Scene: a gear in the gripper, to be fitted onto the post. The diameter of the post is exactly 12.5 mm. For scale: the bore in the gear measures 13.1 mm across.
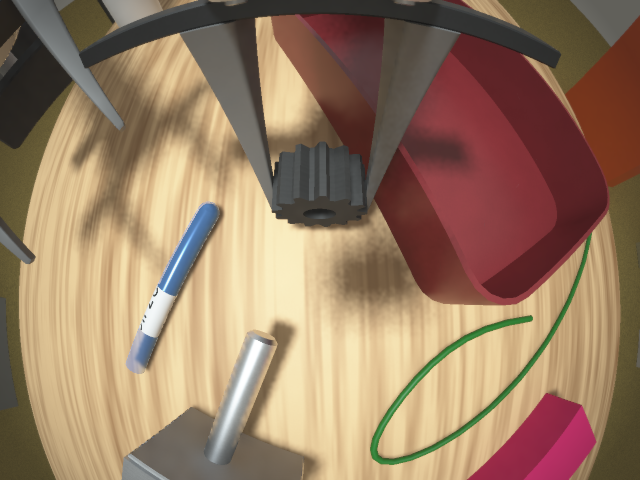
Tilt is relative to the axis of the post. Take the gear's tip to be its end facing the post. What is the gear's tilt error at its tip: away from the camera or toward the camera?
The tip is off by 4° toward the camera.
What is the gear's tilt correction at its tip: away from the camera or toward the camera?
The tip needs 4° away from the camera.
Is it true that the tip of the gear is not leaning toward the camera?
No
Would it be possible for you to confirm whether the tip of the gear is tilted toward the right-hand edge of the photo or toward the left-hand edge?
It is tilted toward the right-hand edge.
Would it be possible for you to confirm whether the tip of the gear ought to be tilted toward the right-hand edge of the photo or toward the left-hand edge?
It ought to be tilted toward the left-hand edge.
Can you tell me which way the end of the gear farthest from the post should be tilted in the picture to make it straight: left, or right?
Right
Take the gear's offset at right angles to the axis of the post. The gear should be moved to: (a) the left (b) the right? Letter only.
a
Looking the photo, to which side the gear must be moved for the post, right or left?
Left
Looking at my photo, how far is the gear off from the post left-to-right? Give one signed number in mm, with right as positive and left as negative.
+2.3 mm
